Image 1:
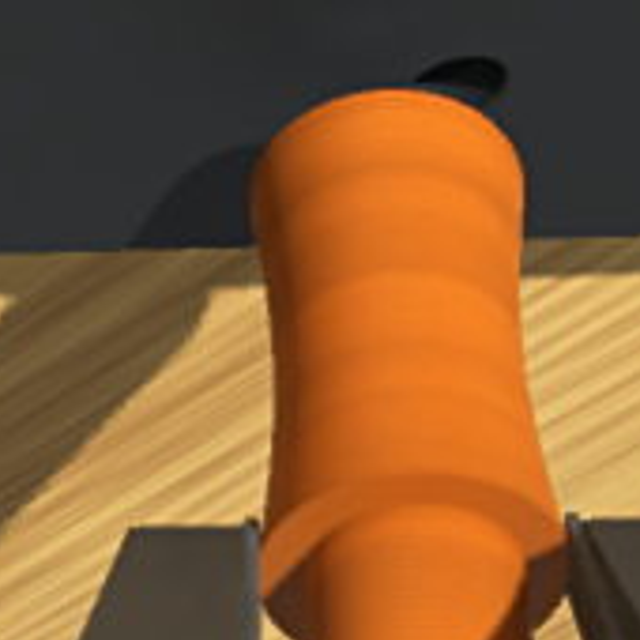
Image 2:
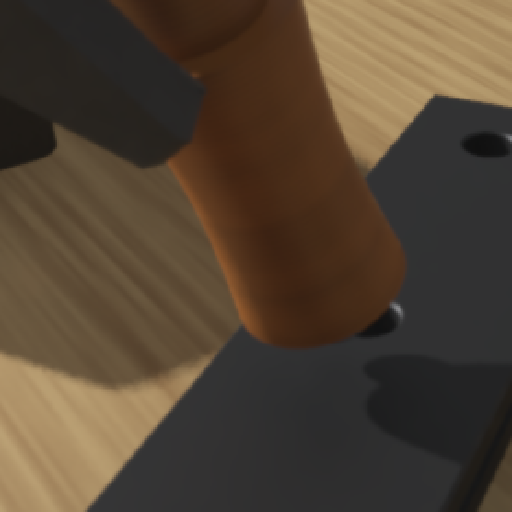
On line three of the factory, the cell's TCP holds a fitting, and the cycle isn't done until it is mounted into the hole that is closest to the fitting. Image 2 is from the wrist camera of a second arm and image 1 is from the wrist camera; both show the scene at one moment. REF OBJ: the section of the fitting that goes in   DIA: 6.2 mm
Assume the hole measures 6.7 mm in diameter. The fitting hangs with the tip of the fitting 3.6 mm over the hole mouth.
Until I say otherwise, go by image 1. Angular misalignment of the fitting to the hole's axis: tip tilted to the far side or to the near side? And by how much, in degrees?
17° to the far side
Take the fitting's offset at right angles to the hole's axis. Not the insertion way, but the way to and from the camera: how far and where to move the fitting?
3.4 mm farther from the camera
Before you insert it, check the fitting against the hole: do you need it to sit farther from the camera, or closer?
Farther
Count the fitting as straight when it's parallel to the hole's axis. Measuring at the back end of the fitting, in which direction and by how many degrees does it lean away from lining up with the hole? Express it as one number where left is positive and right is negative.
+8°
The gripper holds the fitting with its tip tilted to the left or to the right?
The tip is tilted to the right.
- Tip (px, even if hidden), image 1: (381, 136)
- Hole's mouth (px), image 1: (455, 92)
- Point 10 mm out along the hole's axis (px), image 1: (497, 220)
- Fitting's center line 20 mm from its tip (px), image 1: (397, 366)
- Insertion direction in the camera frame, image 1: [-0.21, -0.87, 0.45]
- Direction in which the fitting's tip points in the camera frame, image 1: [0.02, -0.75, 0.66]
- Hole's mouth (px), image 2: (367, 316)
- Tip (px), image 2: (340, 321)
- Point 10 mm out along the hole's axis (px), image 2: (364, 233)
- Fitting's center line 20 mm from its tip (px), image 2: (267, 167)
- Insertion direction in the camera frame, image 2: [-0.02, 0.78, 0.63]
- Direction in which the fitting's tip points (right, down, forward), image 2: [0.23, 0.61, 0.76]
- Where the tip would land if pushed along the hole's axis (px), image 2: (341, 350)
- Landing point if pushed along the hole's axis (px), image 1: (367, 91)
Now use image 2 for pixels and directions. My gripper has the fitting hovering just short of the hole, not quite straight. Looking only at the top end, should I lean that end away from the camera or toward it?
Away from the camera.
